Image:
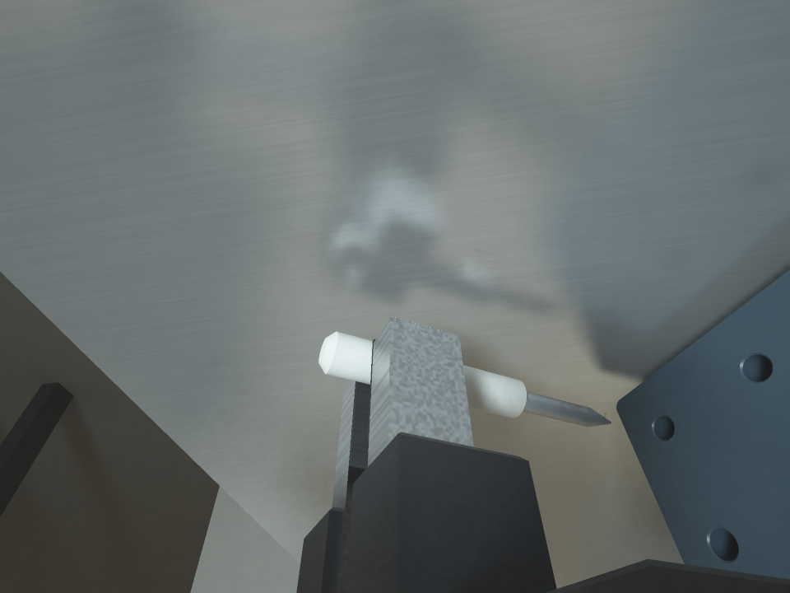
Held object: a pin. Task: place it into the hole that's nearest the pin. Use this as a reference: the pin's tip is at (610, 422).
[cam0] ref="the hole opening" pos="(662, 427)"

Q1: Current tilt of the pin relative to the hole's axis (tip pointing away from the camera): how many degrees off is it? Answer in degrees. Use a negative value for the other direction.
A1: 1

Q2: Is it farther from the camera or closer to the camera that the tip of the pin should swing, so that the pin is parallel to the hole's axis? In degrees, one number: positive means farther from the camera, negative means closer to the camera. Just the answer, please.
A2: -1

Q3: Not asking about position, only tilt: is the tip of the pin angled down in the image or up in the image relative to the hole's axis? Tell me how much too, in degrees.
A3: 2° down

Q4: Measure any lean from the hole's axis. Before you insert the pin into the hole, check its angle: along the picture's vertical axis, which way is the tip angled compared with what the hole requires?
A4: Down

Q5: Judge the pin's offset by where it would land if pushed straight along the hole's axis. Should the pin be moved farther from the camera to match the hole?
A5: No

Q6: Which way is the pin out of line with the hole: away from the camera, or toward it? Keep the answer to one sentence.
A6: It is out of line away from the camera.

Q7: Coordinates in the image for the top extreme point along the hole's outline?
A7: (663, 416)

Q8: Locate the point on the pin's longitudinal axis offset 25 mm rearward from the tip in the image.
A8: (540, 405)

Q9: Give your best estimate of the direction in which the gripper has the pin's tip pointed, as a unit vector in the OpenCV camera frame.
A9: [0.92, 0.28, 0.28]

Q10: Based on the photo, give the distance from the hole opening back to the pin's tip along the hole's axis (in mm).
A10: 17.5

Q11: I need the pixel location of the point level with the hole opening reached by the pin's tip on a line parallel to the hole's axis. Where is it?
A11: (656, 432)
